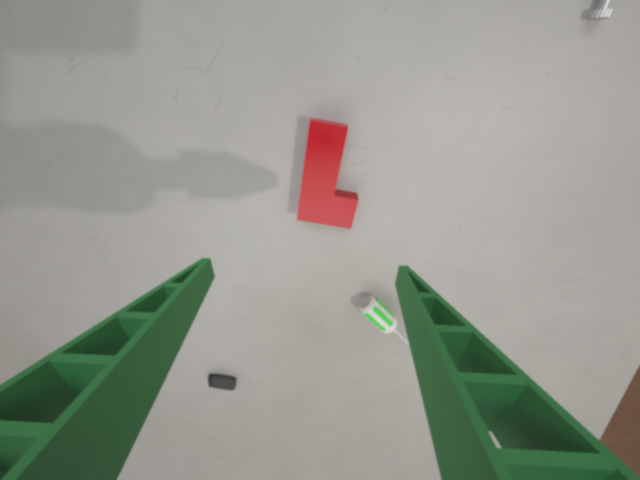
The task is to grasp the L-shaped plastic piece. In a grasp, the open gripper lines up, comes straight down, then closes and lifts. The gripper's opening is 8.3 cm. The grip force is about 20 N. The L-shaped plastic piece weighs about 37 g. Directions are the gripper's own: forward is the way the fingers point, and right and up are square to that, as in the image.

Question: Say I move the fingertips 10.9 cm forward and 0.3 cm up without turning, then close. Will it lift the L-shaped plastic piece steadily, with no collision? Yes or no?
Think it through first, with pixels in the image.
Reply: Open fingertips: (265, 181) and (369, 184)
Their height above the table: 0.9 cm
Way in: clear.
The fingers overlap it by 0.6 cm from their tips.
Width at the pads: 2.8 cm
Once gripped, the pads press on it about 5° from head-on.
Weight: about 37 g
Center of mass: (325, 182), 0.5 cm horizontally from the middle of where it's gripped
The pads can hold that.
Answer: Yes

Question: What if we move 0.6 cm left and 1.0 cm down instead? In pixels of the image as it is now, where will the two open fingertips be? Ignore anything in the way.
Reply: (203, 284) and (379, 290)

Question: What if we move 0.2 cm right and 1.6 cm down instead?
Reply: (224, 293) and (396, 300)

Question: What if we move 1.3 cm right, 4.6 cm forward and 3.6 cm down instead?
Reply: (269, 268) and (393, 273)

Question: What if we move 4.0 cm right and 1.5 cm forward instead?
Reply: (303, 251) and (472, 258)

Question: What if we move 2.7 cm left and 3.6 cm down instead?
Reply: (175, 320) and (331, 326)

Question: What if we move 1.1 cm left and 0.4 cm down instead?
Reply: (190, 273) and (370, 279)
